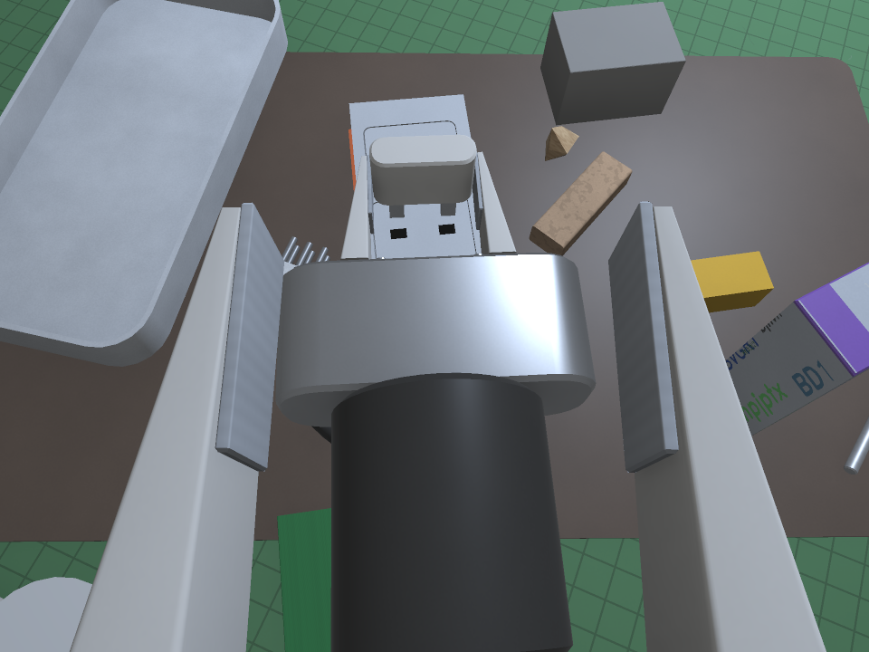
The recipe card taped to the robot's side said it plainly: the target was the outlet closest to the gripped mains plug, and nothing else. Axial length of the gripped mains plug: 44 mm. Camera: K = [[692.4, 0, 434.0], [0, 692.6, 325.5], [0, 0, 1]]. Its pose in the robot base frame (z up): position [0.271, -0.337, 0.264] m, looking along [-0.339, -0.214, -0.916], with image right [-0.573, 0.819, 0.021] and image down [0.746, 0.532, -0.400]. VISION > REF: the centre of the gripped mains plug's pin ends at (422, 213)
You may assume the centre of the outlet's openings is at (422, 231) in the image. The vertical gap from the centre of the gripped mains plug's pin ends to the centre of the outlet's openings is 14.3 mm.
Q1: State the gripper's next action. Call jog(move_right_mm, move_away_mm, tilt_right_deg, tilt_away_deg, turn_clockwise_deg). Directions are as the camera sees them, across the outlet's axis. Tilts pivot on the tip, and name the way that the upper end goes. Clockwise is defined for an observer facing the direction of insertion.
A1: jog(0.3, -0.4, 0, 0, -4)

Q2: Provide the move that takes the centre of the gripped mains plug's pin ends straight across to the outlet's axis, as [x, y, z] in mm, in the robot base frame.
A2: [0.1, 0.4, 0.0]

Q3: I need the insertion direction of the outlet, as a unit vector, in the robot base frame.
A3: [0.00, 0.00, -1.00]

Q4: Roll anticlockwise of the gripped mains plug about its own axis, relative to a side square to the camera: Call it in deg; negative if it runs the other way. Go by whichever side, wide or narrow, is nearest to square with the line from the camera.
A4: 3.4

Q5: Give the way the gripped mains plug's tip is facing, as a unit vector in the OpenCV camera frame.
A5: [-0.02, 0.40, 0.92]

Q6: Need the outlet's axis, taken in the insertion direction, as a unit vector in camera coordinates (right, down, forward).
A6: [-0.02, 0.40, 0.92]

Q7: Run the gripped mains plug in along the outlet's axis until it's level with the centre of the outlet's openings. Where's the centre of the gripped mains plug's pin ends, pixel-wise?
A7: (422, 230)

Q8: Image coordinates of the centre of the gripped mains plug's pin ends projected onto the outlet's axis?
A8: (423, 214)
